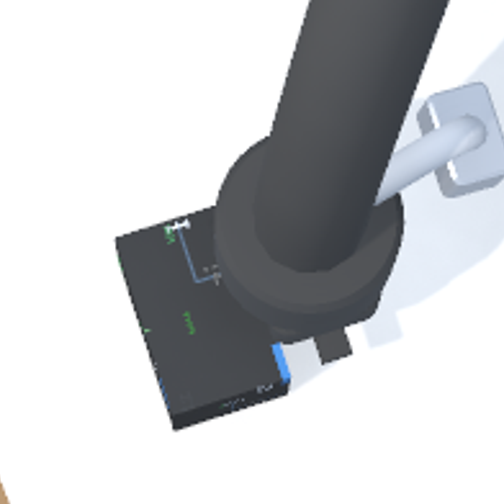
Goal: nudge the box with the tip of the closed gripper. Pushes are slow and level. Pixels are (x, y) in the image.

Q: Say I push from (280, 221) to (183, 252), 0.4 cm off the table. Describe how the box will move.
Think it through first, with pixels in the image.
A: In the image, it goes mostly left.
The center of mass is at (202, 317). Projected to the push's height, it's at (202, 326).
The push's line passes above the center of mass.
Pushing left, above the center of mass, turns it counterclockwise.
Answer: It slides, and turns counterclockwise by about 25° (seen from above).
